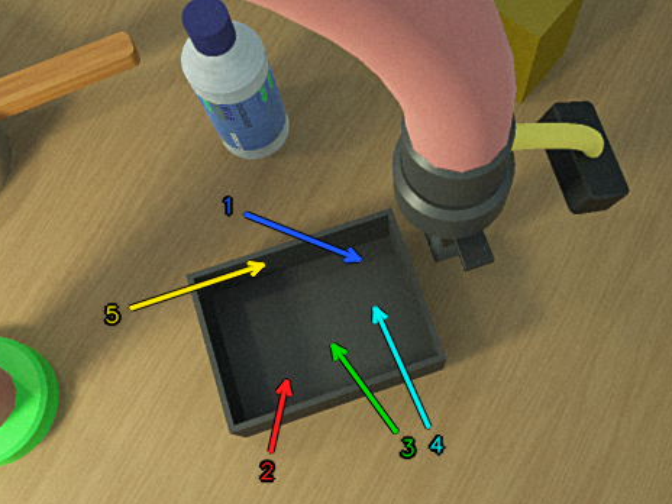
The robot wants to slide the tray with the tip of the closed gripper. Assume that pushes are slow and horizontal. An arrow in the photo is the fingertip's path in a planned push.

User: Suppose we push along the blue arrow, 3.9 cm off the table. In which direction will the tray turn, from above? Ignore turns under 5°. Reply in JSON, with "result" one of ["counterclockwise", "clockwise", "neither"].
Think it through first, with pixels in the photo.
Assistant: The push goes from (246, 214) to (358, 259).
In the photo, it goes mostly right.
The center of mass is at (319, 325). Projected to the push's height, it's at (315, 318).
The push's line passes above the center of mass.
Pushing right, above the center of mass, turns it clockwise.
Answer: {"result": "clockwise"}
